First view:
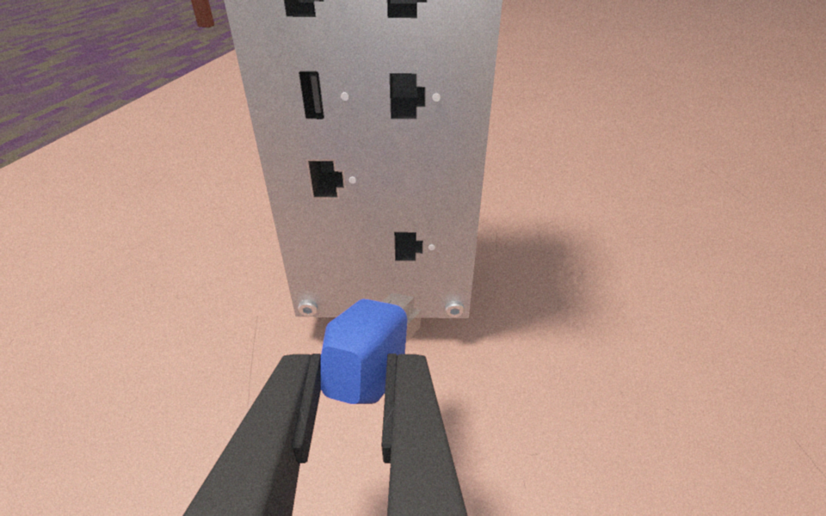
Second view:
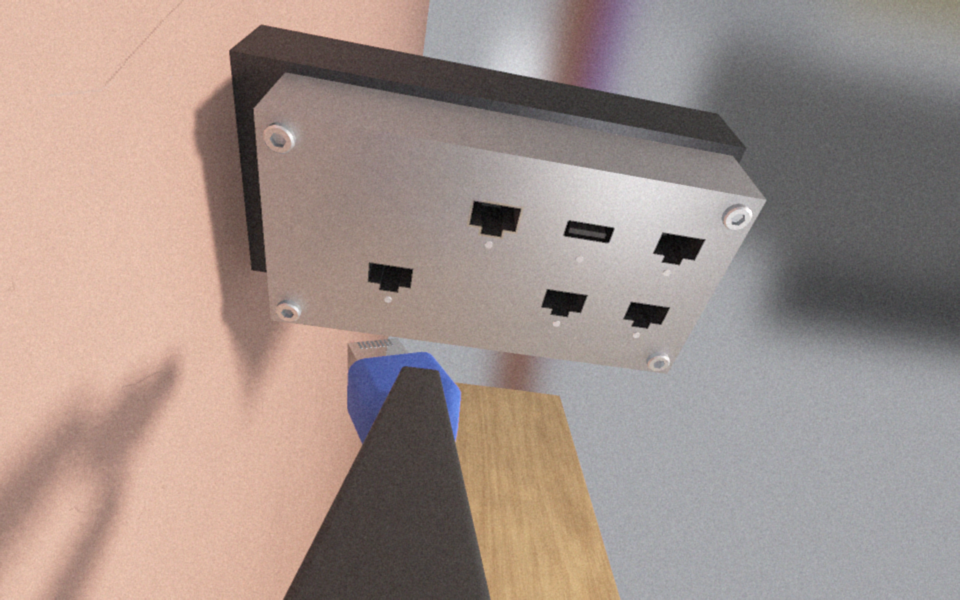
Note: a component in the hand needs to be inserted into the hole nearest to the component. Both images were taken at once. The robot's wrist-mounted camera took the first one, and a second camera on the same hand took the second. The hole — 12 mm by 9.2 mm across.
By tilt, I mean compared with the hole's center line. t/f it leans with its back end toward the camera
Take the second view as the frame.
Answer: true
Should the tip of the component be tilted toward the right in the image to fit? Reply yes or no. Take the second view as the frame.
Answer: yes
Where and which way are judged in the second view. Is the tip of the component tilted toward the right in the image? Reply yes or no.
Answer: no
